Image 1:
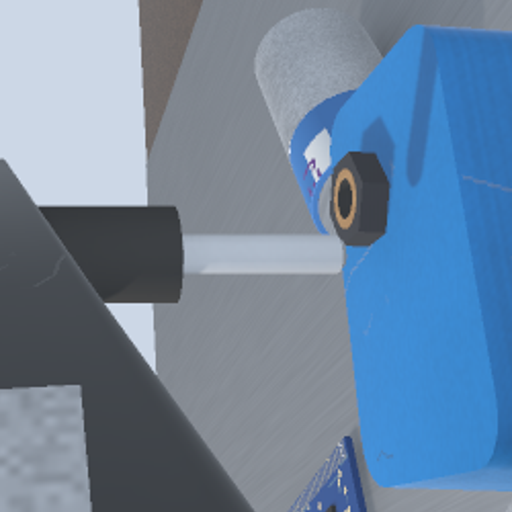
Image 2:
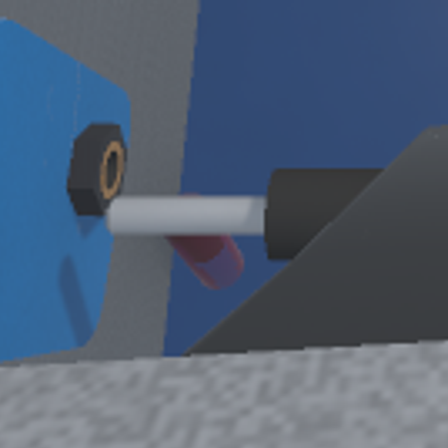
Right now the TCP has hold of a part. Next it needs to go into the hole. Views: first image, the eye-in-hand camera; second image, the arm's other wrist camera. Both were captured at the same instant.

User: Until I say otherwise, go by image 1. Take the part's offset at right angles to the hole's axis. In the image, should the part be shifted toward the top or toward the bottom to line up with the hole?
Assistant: Toward the top
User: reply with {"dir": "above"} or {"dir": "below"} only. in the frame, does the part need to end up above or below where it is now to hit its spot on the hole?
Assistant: {"dir": "above"}
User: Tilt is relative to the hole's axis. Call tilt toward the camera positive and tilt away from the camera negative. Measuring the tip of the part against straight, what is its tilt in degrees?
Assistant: +2.2°
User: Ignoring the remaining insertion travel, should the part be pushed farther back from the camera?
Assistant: Yes.
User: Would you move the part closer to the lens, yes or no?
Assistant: No
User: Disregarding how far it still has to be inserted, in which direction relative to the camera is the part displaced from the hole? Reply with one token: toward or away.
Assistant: toward
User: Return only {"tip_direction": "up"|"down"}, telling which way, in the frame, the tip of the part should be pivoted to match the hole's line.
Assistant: {"tip_direction": "down"}
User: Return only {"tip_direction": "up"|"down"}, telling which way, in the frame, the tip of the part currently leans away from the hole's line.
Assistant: {"tip_direction": "up"}
